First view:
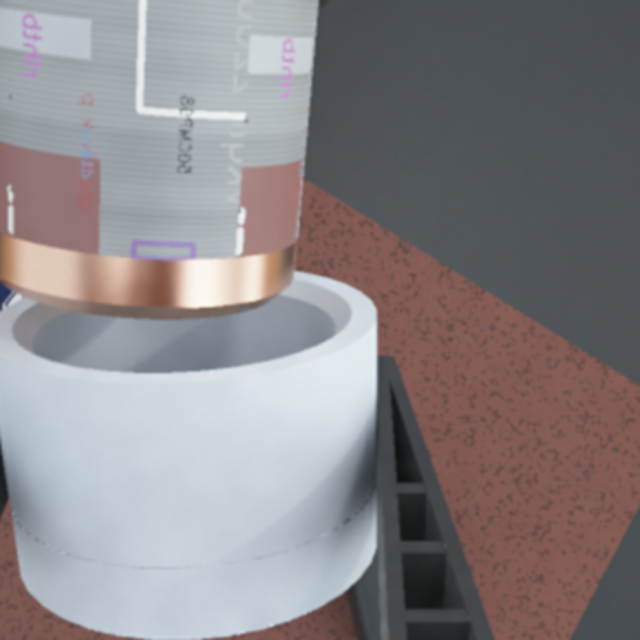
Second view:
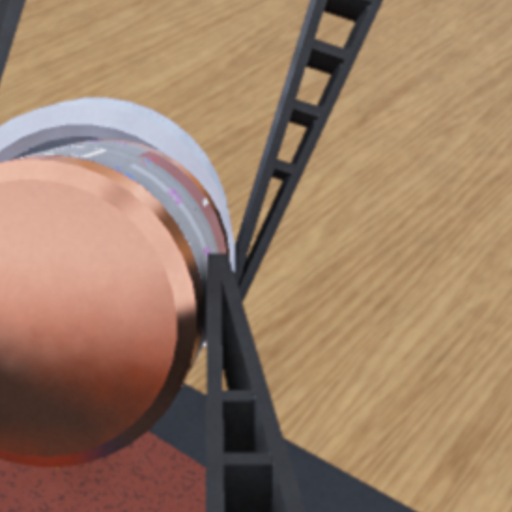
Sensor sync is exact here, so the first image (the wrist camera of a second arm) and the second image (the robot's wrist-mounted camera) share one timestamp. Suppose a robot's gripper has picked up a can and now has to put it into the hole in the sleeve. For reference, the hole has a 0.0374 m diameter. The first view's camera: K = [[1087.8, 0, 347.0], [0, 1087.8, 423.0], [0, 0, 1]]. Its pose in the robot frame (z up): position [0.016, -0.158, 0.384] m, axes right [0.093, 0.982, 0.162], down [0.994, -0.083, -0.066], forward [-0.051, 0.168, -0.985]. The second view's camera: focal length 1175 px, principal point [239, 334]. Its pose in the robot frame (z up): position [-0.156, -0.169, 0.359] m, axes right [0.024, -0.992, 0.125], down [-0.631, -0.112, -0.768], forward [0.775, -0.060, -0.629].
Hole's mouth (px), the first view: [185, 315]
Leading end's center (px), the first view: [141, 280]
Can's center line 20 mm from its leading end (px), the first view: [147, 108]
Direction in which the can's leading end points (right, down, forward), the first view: [-0.10, 0.93, 0.36]
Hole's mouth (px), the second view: [83, 257]
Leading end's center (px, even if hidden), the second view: [113, 258]
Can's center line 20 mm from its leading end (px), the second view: [85, 281]
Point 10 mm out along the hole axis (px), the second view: [77, 268]
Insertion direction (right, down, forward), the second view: [-0.03, -0.22, 0.97]
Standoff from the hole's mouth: 5.1 mm
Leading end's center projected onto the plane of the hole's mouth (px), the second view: [115, 253]
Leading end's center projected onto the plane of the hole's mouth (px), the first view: [145, 320]

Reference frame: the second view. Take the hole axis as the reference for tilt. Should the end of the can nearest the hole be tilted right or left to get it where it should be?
left

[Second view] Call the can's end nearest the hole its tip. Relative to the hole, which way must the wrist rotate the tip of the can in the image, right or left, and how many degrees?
Left, 6.7 degrees

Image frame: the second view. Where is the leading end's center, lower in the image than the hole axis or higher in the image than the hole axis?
Higher

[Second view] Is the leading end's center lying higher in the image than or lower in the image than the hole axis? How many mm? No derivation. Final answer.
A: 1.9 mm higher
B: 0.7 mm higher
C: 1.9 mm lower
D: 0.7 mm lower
B

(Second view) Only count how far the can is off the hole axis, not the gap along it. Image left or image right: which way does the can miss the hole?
Image right
